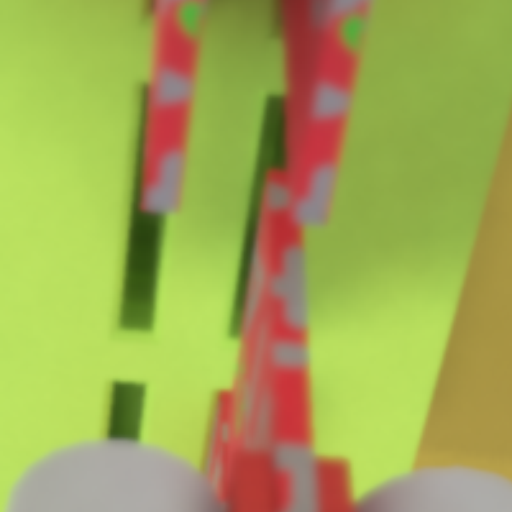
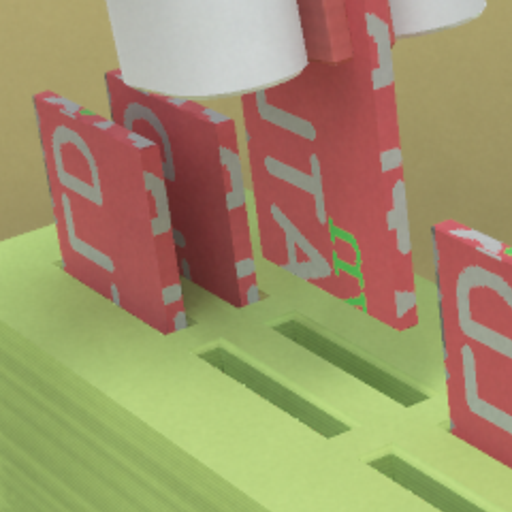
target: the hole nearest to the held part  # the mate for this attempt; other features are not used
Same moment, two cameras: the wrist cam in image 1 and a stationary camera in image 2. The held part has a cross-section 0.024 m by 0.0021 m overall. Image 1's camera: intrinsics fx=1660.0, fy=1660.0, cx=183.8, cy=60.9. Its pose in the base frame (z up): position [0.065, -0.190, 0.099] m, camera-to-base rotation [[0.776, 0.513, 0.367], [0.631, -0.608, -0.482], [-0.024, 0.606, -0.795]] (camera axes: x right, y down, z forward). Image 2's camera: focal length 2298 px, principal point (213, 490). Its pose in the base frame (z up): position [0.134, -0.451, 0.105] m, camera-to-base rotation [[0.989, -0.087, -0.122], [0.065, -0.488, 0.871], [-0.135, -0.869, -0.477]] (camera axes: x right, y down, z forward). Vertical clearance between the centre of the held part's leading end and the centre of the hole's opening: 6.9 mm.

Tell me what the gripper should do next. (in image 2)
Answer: It's lined up and straight, so slide it straight in.
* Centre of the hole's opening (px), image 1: (264, 230)
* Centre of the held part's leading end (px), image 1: (261, 297)
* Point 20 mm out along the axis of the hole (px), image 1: (268, 445)
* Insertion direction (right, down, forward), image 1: [0.02, -0.61, 0.80]
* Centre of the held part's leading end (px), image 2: (337, 290)
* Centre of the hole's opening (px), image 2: (347, 356)
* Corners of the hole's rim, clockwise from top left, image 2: (269, 322), (292, 313), (433, 393), (408, 403)
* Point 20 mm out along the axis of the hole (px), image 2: (324, 160)
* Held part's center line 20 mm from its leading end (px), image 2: (313, 88)
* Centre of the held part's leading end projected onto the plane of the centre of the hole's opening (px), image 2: (345, 357)
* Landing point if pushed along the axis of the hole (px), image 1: (260, 229)
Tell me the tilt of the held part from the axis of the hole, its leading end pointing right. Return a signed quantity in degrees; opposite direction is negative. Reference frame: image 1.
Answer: -0.1
